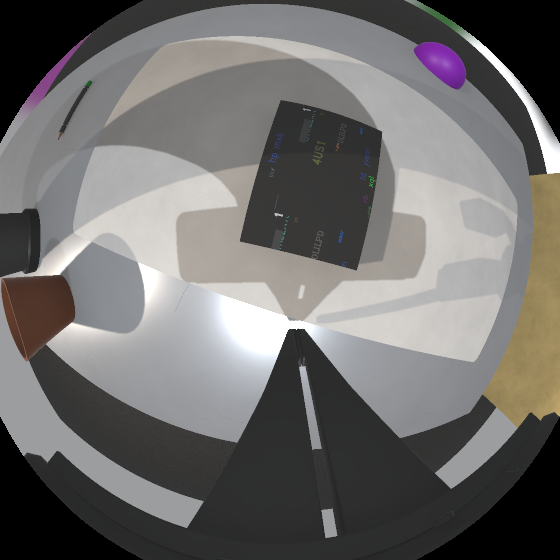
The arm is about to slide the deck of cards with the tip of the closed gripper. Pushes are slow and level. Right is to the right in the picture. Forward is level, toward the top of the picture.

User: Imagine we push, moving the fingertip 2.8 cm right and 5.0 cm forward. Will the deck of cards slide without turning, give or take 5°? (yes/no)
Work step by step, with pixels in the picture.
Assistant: The push goes from (296, 332) to (350, 243).
In the picture, it goes mostly up.
The center of mass is at (317, 179).
The push's line passes right of the center of mass.
Pushing up, right of the center of mass, turns it counterclockwise.
Answer: no
